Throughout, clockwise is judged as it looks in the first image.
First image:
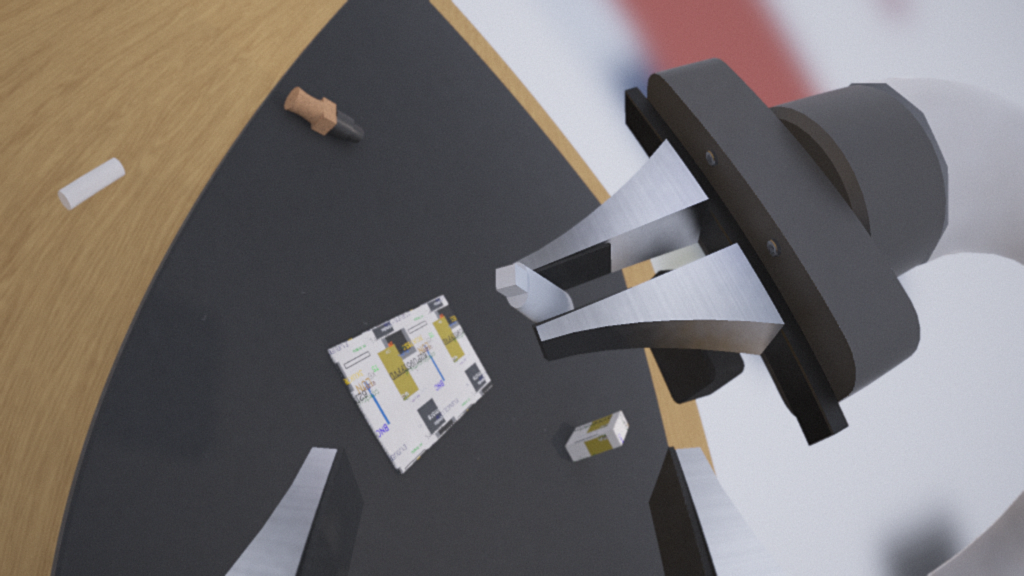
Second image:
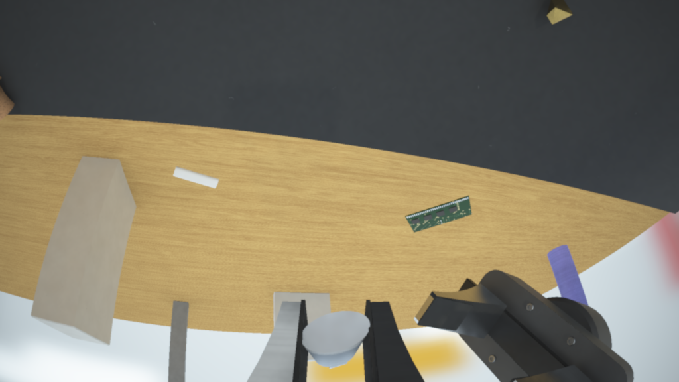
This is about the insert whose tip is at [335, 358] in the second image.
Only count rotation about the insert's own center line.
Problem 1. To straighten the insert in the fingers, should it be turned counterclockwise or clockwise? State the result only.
Counterclockwise
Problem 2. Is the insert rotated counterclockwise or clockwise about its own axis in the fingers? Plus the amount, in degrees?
17.3° clockwise
